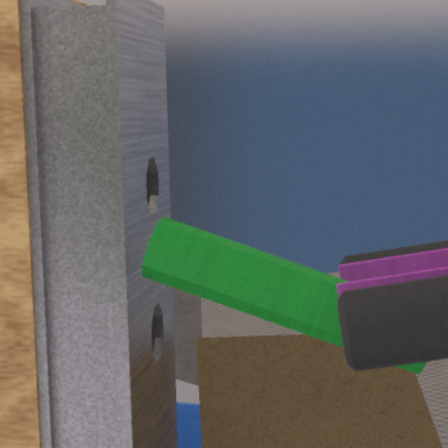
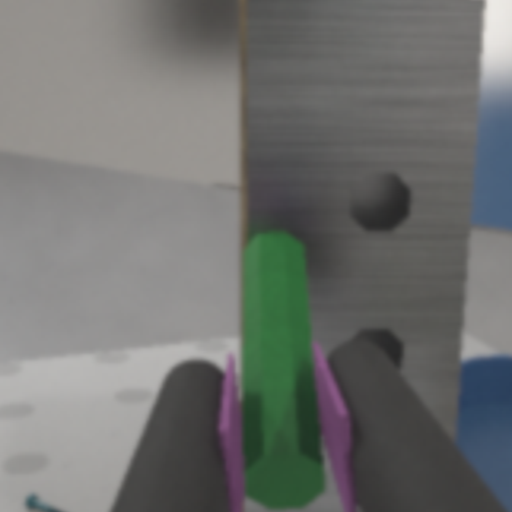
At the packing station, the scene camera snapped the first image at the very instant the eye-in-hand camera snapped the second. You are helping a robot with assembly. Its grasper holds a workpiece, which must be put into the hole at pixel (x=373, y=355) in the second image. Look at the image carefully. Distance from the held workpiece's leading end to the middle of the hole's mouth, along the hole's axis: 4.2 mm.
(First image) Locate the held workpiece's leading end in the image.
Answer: (153, 246)
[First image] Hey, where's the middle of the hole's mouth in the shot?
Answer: (157, 332)
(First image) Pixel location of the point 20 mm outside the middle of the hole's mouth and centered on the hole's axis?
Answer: (248, 332)
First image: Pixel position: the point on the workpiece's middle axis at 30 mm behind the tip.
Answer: (297, 297)
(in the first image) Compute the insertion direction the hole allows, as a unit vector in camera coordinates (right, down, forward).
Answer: [-0.99, 0.01, 0.10]
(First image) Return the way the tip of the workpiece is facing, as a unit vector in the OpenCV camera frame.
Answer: [-0.94, -0.33, 0.05]
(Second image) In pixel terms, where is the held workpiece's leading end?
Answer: (274, 257)
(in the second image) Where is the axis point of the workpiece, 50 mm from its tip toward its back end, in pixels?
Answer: (283, 446)
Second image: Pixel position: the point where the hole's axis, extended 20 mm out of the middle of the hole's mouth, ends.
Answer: (388, 393)
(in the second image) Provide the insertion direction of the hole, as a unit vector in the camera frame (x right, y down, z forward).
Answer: [-0.06, -0.26, 0.96]
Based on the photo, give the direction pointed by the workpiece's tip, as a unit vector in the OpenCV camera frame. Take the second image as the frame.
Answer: [-0.05, -0.57, 0.82]
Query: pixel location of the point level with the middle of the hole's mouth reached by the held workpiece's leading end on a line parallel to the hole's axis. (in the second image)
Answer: (273, 252)
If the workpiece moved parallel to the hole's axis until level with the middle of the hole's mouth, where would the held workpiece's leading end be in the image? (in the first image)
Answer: (131, 246)
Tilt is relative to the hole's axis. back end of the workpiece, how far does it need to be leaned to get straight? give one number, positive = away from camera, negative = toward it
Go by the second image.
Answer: -19°
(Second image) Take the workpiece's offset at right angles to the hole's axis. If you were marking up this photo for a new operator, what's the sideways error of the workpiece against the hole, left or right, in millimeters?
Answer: Left, 14 mm
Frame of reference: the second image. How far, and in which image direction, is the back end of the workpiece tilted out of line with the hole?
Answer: 5° to the left
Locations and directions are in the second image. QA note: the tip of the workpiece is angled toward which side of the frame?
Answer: Right
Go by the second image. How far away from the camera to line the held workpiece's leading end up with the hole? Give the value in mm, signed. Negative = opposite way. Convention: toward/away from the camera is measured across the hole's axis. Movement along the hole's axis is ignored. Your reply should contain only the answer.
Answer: +27
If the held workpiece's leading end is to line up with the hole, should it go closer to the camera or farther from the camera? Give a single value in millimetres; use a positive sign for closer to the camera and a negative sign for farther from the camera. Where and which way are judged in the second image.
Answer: -27
